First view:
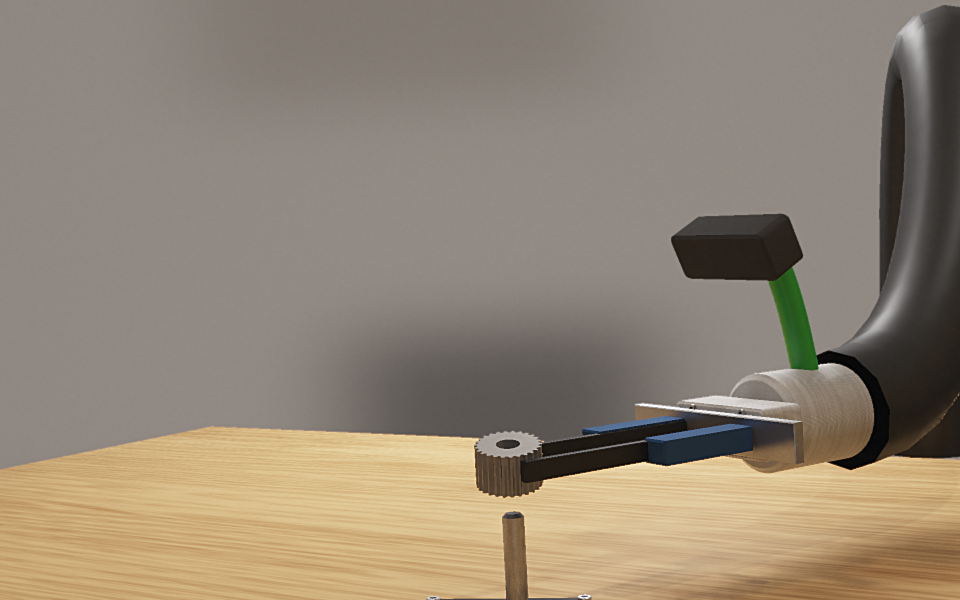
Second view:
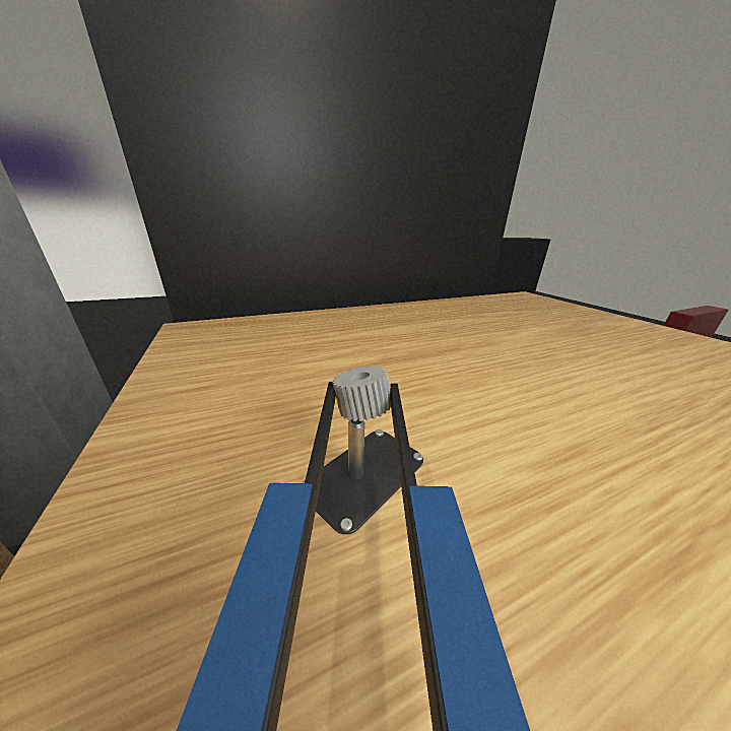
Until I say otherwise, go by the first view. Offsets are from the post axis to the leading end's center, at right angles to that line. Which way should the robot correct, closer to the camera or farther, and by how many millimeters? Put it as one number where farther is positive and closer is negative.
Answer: -5.8 mm

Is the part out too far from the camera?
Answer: Yes

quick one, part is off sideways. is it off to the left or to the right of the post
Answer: to the left

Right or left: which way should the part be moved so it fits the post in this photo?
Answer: right

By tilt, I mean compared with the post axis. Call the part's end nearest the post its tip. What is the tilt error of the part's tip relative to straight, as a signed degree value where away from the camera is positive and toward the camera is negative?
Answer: +14°

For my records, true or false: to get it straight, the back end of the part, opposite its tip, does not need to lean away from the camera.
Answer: False
